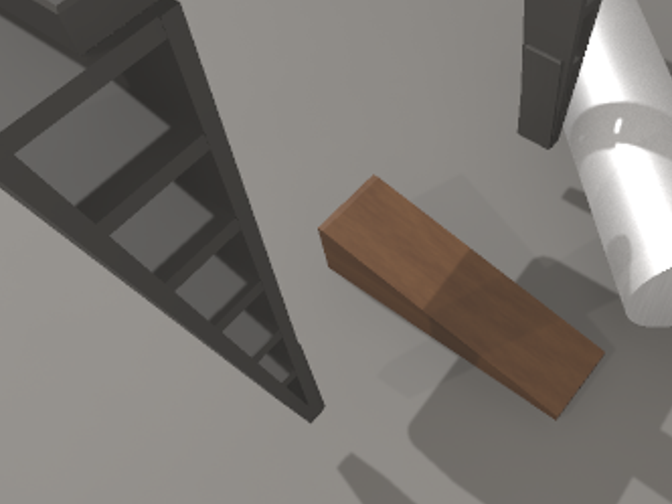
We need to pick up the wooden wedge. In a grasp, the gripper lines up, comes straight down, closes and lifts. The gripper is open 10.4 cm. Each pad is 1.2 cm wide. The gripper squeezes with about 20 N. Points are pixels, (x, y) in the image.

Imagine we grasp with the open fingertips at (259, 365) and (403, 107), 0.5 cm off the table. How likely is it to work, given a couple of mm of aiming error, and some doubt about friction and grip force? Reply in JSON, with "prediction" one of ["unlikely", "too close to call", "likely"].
{"prediction": "unlikely"}
